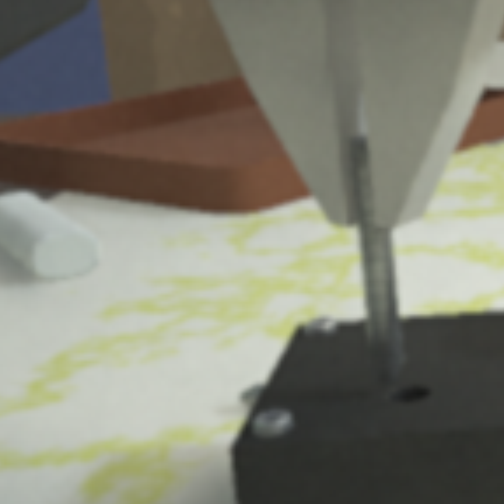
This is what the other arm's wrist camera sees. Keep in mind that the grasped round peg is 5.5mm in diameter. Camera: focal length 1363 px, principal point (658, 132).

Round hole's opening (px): (408, 393)
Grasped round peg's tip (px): (388, 381)
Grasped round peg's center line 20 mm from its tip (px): (378, 264)
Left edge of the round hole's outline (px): (387, 396)
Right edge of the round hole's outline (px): (429, 391)
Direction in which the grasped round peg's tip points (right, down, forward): [0.05, 0.98, 0.20]
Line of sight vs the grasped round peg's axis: 69.4 degrees
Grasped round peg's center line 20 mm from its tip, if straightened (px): (378, 264)
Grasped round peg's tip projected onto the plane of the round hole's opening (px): (389, 392)
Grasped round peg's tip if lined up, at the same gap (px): (407, 382)

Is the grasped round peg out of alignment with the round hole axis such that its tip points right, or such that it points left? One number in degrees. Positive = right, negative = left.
0.0
